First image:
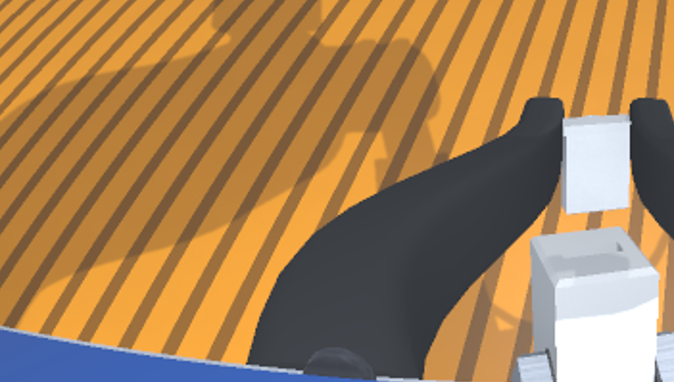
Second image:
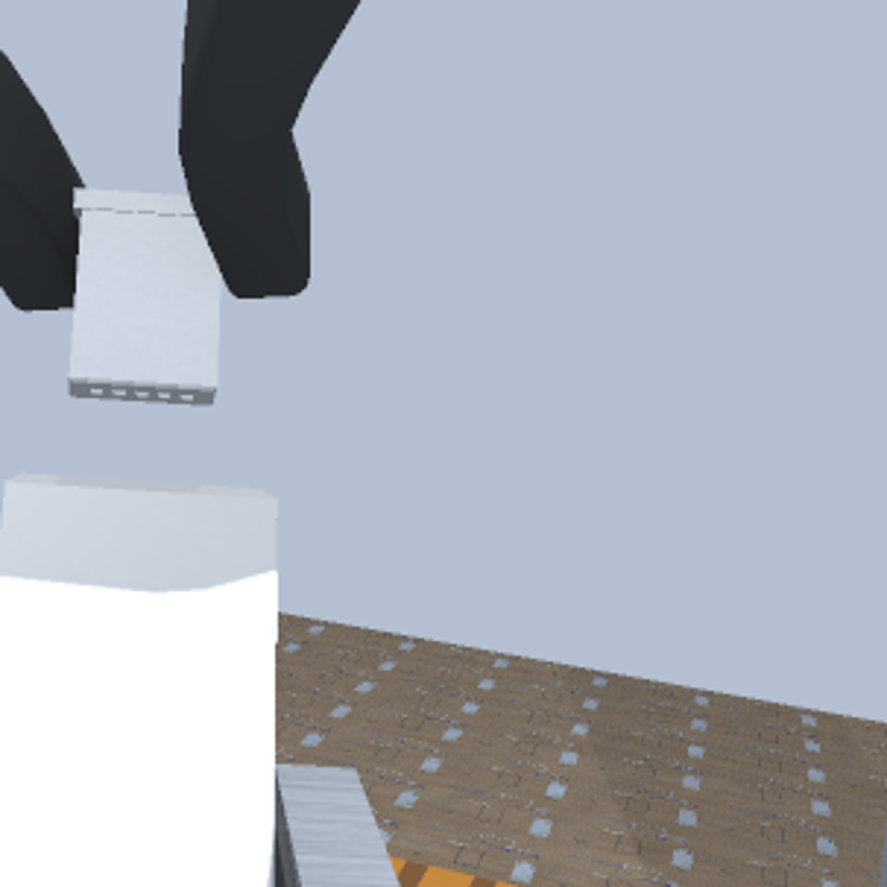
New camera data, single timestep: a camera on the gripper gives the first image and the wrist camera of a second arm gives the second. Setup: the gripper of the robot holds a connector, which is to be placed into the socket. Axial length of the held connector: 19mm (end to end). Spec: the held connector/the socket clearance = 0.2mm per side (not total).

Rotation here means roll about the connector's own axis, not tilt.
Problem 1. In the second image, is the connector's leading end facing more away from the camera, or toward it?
Toward
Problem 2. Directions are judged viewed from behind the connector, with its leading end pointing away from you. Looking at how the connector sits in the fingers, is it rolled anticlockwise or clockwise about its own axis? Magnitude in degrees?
16 degrees anticlockwise
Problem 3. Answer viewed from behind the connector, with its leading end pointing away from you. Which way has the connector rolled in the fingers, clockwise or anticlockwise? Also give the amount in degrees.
16 degrees anticlockwise
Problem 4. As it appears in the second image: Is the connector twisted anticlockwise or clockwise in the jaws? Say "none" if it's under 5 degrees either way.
Clockwise
